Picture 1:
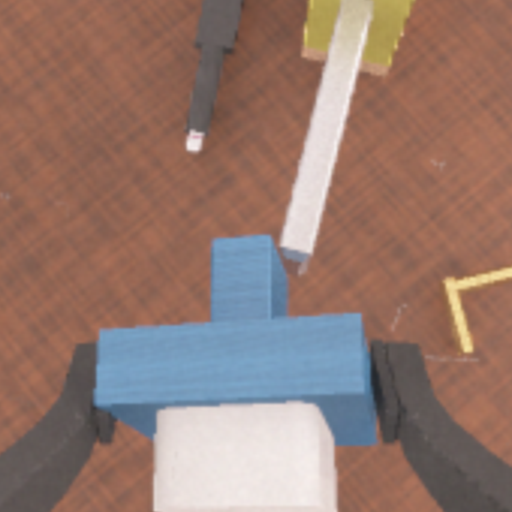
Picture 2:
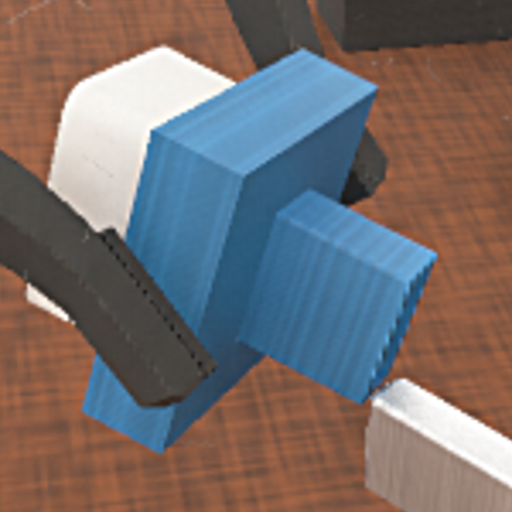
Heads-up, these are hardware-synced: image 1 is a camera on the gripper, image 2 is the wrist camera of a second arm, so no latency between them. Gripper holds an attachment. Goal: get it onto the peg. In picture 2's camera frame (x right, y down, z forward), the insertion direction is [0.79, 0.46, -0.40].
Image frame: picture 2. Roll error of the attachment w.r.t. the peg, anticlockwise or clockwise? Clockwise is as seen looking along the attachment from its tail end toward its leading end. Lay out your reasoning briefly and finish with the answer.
Across its leading end, its midline runs from [375, 390] to [425, 266]
Matched to the peg, that would run from [382, 382] to [418, 274]
So it's rolled about 13° anticlockwise
Answer: Anticlockwise
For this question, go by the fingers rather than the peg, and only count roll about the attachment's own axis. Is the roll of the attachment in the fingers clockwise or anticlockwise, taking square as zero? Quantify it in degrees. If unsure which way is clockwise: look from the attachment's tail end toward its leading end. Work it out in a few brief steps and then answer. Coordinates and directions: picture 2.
Across its leading end, its midline runs from [375, 390] to [425, 266]
Square in the fingers, that would run from [381, 383] to [419, 273]
So it's rolled about 11° anticlockwise
Answer: Anticlockwise, 11°
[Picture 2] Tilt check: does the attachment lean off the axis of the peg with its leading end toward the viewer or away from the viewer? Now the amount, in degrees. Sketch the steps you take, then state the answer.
Leading end at [399, 330]
50 mm back along its center line: [107, 179]
If it were straight, that would be at [159, 194]
The difference has a component of 64.7 px toward the viewer
At about 4.25 px/mm, that's 64.7 / 4.25 = 15.2 mm
Its tail end leans asin(15.2 / 50) = 18° that way, so its leading end points away from the viewer
Answer: Away, 18°
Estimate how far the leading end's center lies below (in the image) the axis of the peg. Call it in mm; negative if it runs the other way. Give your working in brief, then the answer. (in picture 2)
Leading end at [399, 330], peg at [375, 428]
Gap along the axis ≈ 3.0 mm
Pushed straight on, it lands at [416, 340]
Its miss has a component of 96.7 px toward the top of the picture
Scale that way ≈ 6.81 px/mm
Offset = 96.7 / 6.81 = 14.2 mm
Answer: -14.2
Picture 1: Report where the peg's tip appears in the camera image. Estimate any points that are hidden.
[290, 267]
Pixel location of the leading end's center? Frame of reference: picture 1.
[251, 259]
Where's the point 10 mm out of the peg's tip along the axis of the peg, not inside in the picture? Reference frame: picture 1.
[279, 310]
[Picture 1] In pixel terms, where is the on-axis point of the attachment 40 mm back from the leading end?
[252, 454]
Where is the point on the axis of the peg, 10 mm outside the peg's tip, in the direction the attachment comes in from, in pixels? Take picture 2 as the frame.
[324, 397]
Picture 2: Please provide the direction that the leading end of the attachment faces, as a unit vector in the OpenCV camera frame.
[0.88, 0.46, -0.10]
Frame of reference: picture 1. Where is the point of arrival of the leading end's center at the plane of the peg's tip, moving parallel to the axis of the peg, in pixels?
[255, 245]
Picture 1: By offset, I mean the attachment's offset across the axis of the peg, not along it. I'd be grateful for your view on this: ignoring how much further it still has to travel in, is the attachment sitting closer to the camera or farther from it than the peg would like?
closer
